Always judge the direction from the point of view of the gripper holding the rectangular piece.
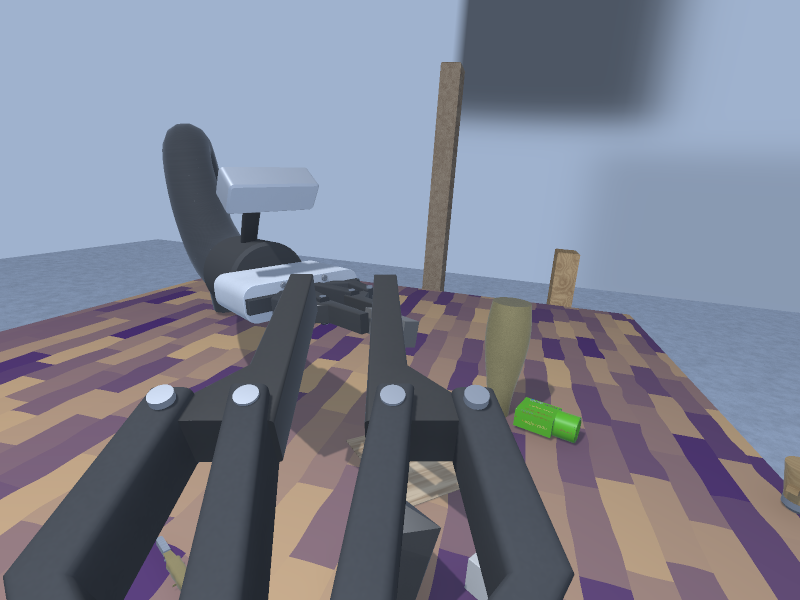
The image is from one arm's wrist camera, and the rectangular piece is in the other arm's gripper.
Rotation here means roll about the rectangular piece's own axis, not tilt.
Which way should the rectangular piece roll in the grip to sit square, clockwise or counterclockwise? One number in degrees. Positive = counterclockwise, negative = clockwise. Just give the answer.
-14
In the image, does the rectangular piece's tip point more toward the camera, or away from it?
toward
